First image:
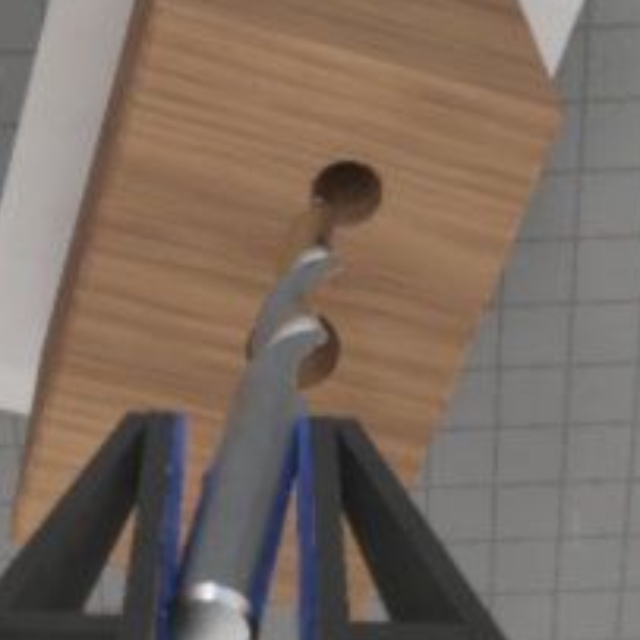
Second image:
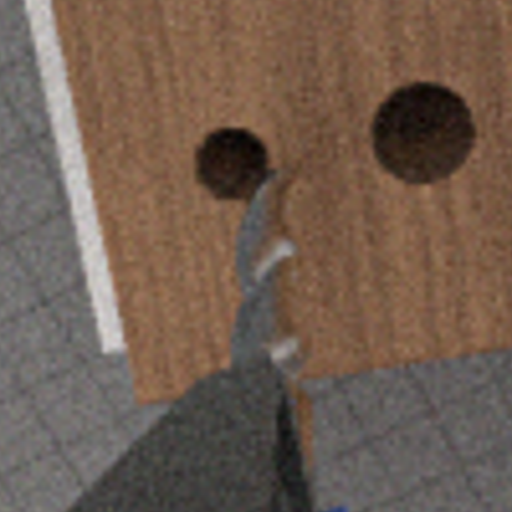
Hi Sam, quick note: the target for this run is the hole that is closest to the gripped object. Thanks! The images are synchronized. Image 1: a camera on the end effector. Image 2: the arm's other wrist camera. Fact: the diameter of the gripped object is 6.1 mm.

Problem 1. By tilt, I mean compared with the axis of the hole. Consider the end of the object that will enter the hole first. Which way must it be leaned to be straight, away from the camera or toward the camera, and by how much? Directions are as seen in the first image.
Toward the camera, 5°
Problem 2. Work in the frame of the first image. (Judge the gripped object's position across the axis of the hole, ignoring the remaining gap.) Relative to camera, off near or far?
Far
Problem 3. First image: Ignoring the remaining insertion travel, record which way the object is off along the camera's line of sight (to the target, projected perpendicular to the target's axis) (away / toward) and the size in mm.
Away, 2.3 mm
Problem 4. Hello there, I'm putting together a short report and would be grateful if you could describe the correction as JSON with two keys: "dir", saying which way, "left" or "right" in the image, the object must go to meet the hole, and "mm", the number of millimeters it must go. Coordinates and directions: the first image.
{"dir": "right", "mm": 2.9}
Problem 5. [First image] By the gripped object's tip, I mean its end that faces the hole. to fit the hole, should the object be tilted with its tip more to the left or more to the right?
left
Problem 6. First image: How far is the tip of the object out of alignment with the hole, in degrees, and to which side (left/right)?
7 degrees, right
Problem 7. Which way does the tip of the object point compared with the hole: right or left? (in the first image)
Right
